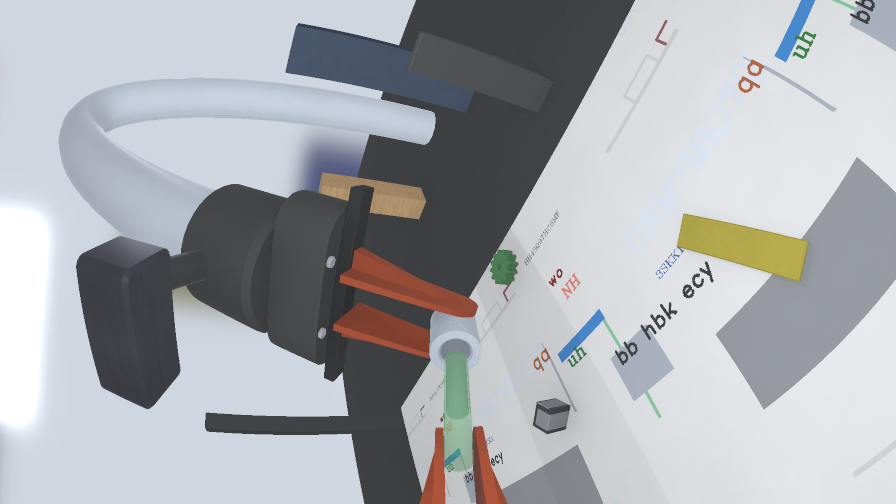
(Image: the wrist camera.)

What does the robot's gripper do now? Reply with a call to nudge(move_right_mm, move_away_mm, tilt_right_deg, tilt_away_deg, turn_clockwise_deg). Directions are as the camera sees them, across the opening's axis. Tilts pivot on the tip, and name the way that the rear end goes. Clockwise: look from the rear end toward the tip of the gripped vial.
nudge(0.0, -1.8, 2, -7, 0)

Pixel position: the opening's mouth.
(455, 353)

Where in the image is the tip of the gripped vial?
(456, 358)

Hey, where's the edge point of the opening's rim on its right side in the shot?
(470, 351)

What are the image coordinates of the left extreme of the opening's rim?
(440, 354)

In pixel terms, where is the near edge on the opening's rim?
(454, 340)

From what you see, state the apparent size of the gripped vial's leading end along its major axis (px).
21 px

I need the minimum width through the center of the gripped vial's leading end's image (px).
15 px

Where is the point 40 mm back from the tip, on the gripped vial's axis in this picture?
(458, 446)

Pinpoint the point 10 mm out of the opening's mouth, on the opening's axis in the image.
(456, 368)

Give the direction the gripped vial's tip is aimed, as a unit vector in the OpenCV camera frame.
[0.00, -0.45, 0.89]

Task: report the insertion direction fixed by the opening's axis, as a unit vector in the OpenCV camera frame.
[-0.03, -0.33, 0.94]

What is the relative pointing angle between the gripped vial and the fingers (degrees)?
9°

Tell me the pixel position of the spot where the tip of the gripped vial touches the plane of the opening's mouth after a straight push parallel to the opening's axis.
(455, 357)
